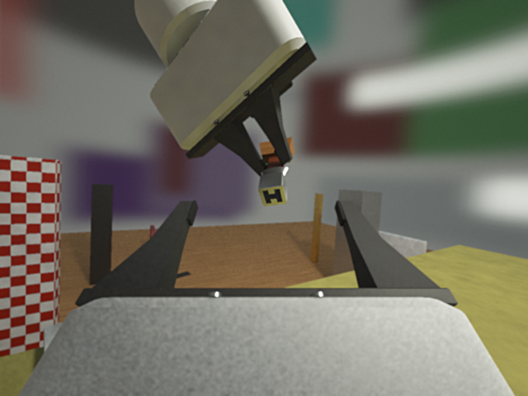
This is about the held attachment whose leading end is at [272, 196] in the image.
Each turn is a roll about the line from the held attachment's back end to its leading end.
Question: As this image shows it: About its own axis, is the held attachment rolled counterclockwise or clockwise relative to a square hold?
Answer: Clockwise
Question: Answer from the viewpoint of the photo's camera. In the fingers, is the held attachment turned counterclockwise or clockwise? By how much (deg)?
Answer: 27° clockwise
